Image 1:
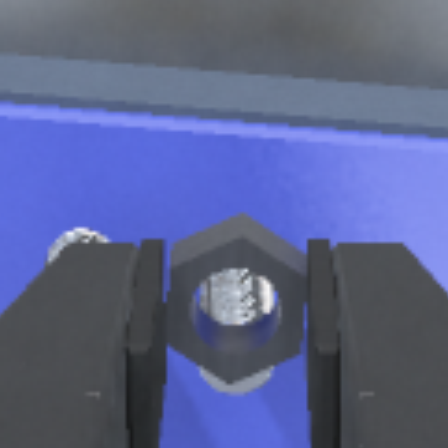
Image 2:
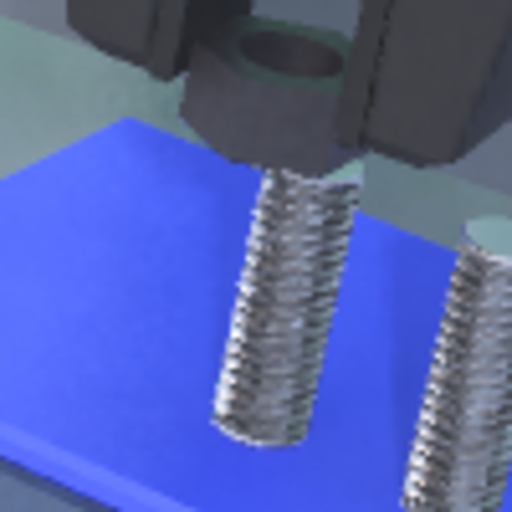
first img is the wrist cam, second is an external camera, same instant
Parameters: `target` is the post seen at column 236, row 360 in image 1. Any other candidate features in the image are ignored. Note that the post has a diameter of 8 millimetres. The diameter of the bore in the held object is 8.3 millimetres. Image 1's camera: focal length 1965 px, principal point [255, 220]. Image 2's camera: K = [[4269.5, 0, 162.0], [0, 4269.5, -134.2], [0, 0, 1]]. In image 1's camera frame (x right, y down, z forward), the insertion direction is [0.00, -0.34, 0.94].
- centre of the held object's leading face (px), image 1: [236, 284]
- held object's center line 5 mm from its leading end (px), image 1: [235, 304]
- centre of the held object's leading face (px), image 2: [274, 137]
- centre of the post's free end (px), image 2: [316, 158]
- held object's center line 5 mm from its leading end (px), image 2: [287, 76]
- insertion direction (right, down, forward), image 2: [-0.18, 0.92, 0.33]
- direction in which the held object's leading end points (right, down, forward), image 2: [-0.18, 0.92, 0.33]
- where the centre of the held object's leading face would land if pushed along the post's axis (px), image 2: [261, 196]
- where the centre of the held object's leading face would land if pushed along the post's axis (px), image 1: [236, 265]
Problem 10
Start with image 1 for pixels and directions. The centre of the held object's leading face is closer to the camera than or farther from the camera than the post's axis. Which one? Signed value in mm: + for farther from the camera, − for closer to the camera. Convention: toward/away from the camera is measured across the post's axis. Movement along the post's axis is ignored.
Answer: -10.0
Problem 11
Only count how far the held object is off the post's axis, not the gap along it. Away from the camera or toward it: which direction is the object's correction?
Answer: Away from the camera.
